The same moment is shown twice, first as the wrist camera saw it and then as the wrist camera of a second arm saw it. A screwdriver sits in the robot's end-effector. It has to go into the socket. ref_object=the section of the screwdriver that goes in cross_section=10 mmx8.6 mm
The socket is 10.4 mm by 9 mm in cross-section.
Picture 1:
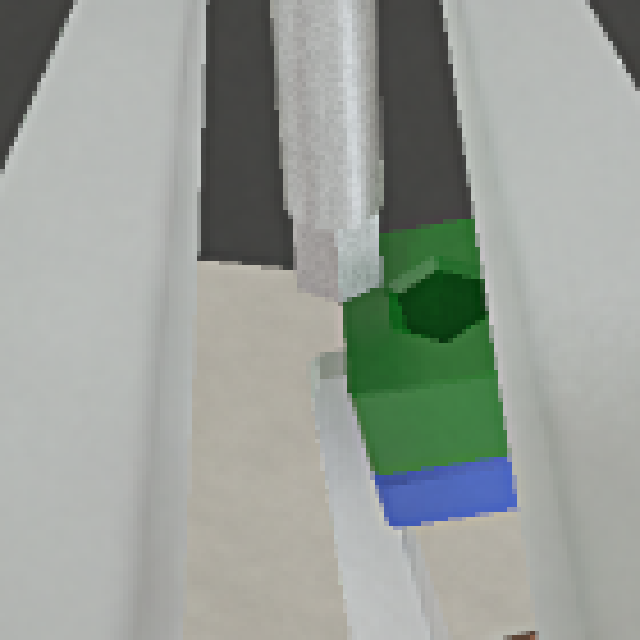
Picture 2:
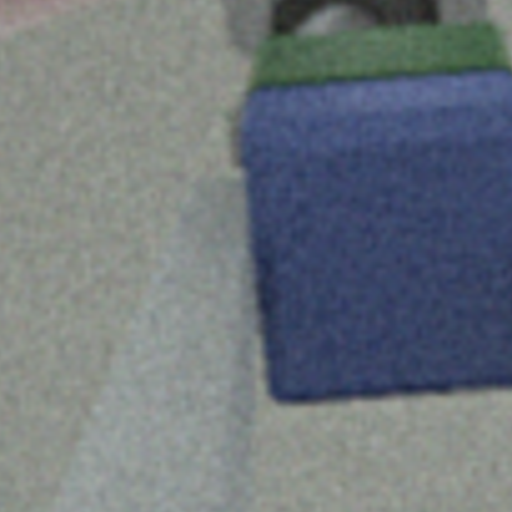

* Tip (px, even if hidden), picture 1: (338, 275)
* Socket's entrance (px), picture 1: (440, 298)
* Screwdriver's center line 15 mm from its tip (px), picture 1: (332, 158)
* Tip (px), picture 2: (275, 137)
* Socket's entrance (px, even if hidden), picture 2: (387, 159)
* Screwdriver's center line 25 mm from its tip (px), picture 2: (323, 77)
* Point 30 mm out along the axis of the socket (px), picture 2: (379, 58)
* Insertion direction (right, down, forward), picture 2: [0.03, 0.42, -0.91]
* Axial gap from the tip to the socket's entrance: 6 mm
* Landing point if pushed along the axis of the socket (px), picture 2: (273, 161)
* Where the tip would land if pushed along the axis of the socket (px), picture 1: (350, 317)
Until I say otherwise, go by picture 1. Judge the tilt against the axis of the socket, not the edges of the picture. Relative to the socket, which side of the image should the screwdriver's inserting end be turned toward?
Right
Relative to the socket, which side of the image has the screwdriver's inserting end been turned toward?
Left
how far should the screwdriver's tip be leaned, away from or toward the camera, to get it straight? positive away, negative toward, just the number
+4°
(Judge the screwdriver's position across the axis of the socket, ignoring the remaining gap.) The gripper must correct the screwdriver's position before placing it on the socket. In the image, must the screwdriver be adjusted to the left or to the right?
To the right
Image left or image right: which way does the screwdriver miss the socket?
Image left
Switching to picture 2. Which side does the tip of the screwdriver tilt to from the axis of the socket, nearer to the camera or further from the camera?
Nearer
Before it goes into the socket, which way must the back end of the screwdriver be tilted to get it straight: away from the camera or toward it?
The back end must be tilted 5° toward the camera.
